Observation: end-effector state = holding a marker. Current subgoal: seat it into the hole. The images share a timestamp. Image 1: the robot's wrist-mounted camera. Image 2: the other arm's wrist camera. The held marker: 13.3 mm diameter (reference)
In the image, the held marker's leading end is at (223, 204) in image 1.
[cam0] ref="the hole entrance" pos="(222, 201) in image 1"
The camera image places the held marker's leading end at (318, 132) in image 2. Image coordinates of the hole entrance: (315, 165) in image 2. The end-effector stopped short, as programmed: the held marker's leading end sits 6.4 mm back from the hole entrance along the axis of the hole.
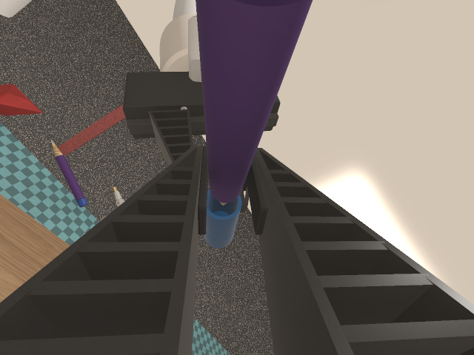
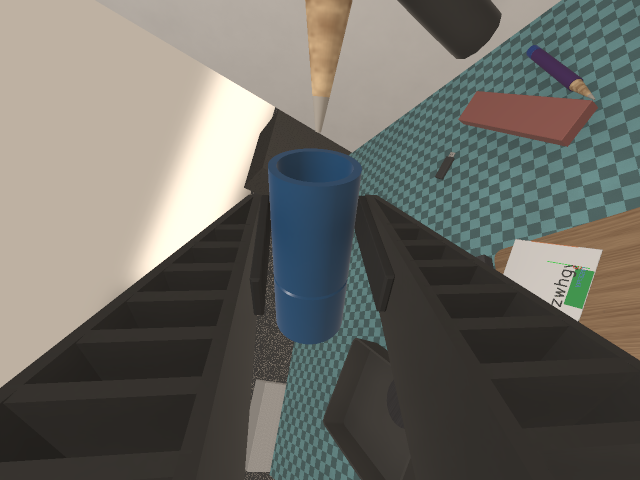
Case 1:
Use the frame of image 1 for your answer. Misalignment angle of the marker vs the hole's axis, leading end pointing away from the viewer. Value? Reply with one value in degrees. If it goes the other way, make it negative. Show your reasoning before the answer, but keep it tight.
Leading end at (223, 204)
50 mm back along its center line: (227, 171)
If it were straight, that would be at (231, 142)
The difference has a component of 25.9 px toward the viewer
At about 2.23 px/mm, that's 25.9 / 2.23 = 11.6 mm
Its rear end leans asin(11.6 / 50) = 13° that way, so its leading end points away from the viewer
Final answer: 13
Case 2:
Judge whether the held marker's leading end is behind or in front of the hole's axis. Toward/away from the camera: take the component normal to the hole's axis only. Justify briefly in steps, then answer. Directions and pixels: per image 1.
Image 1: leading end at (223, 204), hole at (222, 201)
Image 2: leading end at (318, 132), hole at (315, 165)
Let g be the gap along the axis, d the offset away from image 1's camera, and s the offset to the right in image 1
s ≈ 0.4 mm
In image 1 it looks -1.3 mm out along the axis: 0.46 g + 0.89 d = -1.3
In image 2 it looks 7.8 mm out along the axis: 0.92 g - 0.38 d + 0.07 s = 7.8
Solving: g = 6.5 mm, d = -4.8 mm
Final answer: In front
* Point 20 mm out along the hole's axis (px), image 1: (224, 183)
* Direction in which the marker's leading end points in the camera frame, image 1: [-0.09, 0.33, 0.94]
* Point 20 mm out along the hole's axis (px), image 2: (318, 71)
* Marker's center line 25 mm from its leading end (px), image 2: (328, 6)
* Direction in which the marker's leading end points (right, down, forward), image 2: [-0.08, 0.92, 0.39]
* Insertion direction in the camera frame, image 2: [-0.05, 0.81, 0.59]
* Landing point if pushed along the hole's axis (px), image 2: (317, 157)
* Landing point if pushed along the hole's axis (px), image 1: (222, 209)
